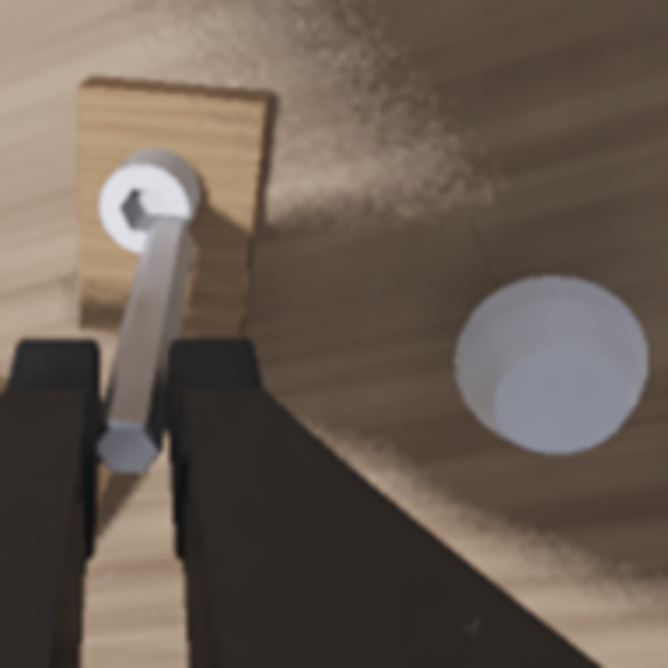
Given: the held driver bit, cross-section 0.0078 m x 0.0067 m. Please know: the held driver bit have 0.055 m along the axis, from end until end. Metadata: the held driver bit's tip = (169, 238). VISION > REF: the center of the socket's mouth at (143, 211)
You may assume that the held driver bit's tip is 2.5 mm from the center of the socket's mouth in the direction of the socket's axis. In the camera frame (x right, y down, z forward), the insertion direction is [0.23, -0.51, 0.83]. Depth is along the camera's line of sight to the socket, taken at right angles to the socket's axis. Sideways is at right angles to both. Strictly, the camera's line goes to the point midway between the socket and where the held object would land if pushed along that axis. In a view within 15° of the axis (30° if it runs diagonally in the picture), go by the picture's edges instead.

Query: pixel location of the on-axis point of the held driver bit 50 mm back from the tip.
(132, 423)
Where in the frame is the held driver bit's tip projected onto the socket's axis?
(140, 216)
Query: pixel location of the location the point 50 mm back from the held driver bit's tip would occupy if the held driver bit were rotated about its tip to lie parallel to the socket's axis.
(78, 406)
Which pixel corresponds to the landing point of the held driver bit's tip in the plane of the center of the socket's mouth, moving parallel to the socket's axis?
(172, 232)
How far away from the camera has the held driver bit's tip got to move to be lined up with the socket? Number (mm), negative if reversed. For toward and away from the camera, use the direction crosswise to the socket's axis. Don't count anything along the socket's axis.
-0.5
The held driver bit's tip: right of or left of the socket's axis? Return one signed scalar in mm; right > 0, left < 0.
+5.7
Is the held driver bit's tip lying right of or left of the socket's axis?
right
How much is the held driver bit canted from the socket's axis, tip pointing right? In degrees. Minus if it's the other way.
-7
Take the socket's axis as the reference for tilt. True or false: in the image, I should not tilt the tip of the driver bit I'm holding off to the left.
True
